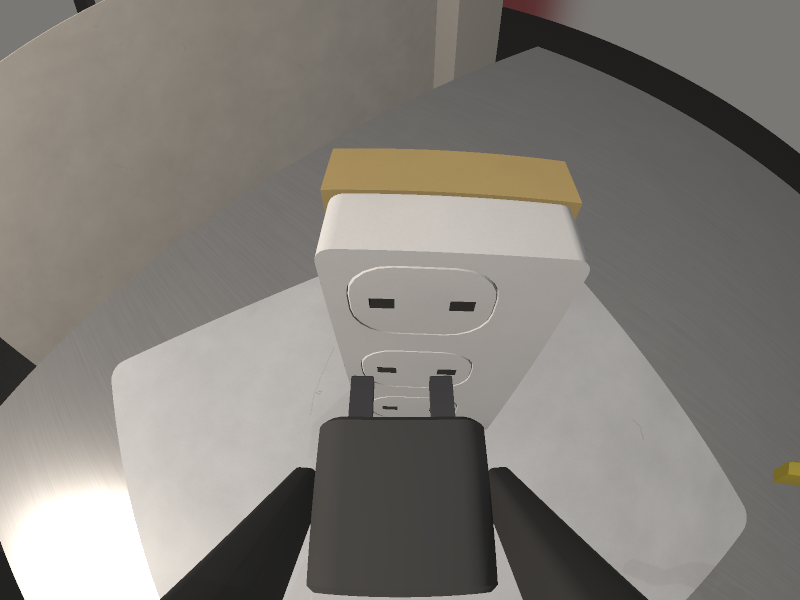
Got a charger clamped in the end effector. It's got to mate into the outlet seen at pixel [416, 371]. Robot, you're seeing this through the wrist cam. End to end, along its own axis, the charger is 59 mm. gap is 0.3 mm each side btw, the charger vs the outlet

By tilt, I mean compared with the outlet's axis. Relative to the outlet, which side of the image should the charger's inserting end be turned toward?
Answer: Right

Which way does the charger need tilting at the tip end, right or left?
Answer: Right

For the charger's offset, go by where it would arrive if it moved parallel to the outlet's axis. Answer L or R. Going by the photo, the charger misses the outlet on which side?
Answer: L

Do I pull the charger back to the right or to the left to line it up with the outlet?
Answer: right

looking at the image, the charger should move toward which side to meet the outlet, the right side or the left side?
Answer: the right side

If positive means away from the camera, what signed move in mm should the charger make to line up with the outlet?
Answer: +29.0 mm

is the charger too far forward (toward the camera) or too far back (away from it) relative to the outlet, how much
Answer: too far forward, 29.0 mm

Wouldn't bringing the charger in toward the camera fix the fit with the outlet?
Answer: No

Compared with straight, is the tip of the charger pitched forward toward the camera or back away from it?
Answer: The tip is pitched back away from the camera.
